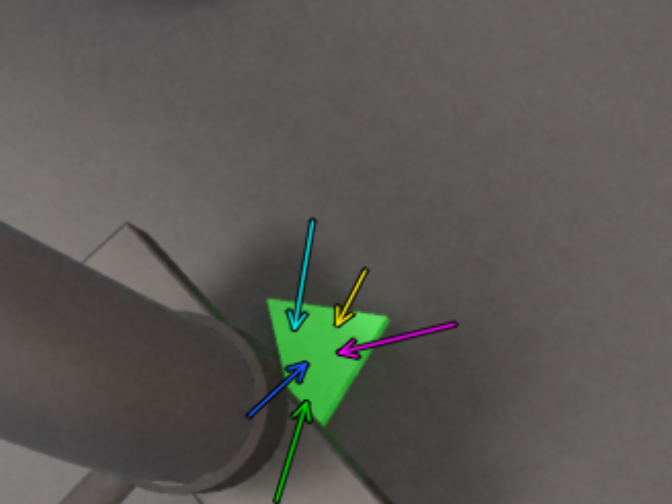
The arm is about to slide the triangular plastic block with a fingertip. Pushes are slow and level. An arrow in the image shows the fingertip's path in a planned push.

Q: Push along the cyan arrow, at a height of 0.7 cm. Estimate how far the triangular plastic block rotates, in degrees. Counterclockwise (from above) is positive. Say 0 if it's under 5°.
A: 21
